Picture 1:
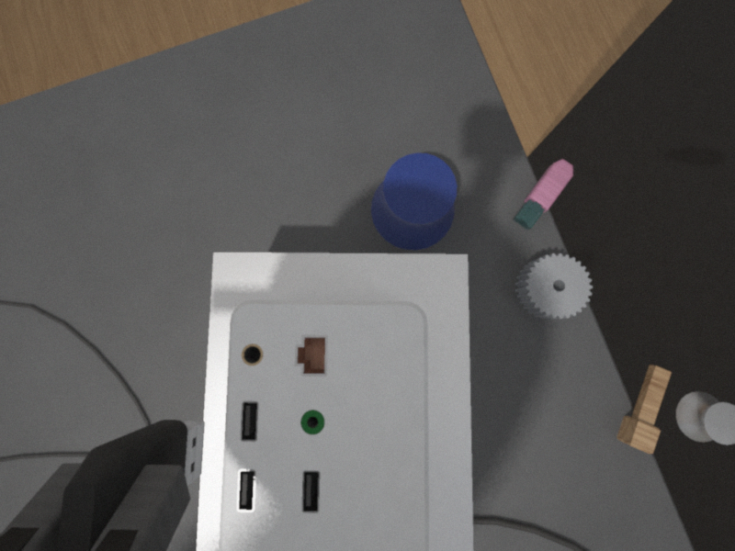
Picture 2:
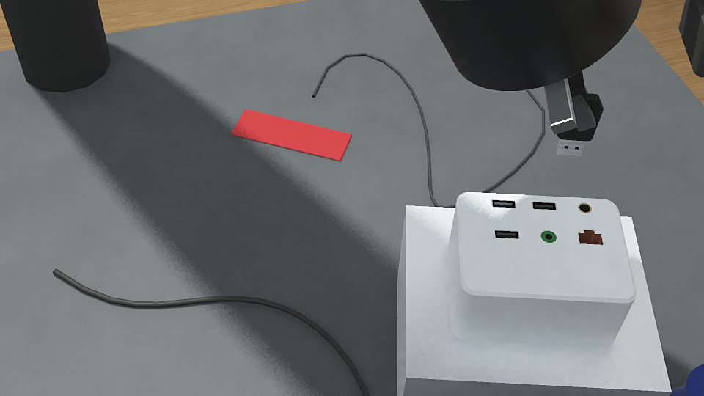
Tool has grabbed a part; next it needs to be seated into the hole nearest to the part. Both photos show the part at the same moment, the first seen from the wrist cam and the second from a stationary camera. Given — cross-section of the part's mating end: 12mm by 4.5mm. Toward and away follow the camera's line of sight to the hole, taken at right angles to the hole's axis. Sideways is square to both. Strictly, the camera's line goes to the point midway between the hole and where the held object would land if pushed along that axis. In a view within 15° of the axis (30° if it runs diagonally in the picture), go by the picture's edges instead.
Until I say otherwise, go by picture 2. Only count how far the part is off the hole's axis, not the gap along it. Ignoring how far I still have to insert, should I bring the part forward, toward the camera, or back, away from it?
I should bring it forward.

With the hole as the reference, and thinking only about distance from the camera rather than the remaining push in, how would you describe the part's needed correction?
Closer to the camera

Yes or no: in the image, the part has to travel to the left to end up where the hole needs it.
Yes

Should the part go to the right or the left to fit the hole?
It should go to the left.

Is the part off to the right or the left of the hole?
It's off to the right.
